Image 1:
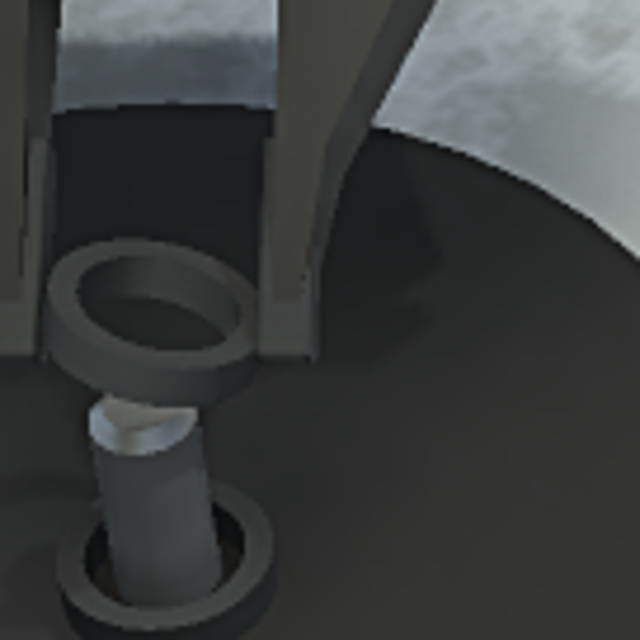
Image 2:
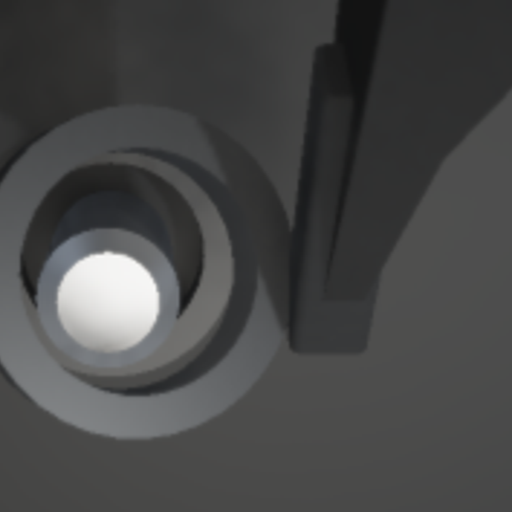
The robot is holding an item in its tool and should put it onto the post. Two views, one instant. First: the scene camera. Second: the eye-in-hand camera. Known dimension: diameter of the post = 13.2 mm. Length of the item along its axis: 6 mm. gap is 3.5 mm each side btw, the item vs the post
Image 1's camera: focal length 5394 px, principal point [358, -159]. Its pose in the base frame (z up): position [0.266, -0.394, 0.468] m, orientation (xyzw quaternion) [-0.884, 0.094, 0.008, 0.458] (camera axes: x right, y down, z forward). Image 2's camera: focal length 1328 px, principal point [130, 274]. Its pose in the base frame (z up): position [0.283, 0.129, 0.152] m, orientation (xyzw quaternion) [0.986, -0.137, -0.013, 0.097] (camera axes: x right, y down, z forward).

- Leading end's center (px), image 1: [150, 343]
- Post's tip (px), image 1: [140, 405]
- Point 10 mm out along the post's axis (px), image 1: [130, 342]
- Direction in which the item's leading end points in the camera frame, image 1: [-0.20, 0.87, 0.46]
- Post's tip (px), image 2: [107, 303]
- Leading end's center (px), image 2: [122, 270]
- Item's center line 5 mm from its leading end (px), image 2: [138, 271]
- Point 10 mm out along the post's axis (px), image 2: [105, 329]
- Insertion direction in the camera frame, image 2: [0.00, -0.19, 0.98]
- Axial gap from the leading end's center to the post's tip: 0.6 cm
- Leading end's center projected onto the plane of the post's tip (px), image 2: [122, 257]
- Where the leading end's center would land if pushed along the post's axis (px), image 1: [156, 381]

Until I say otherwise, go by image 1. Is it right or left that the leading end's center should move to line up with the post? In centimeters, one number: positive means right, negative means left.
-0.2

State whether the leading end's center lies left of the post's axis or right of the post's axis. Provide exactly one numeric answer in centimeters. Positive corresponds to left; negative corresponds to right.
-0.2

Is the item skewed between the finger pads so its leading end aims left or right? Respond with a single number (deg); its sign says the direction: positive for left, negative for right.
16.1

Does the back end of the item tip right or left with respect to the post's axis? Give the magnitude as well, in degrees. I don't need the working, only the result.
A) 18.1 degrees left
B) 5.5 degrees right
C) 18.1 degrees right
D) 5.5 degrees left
C

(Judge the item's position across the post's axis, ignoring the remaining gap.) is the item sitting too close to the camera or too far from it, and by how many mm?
too far from the camera, 4 mm

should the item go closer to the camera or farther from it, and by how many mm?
closer to the camera, 4 mm

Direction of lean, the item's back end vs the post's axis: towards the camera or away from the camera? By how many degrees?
Away, 5.4 degrees

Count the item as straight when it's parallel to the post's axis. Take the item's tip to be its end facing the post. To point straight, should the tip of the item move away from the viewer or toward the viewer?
away
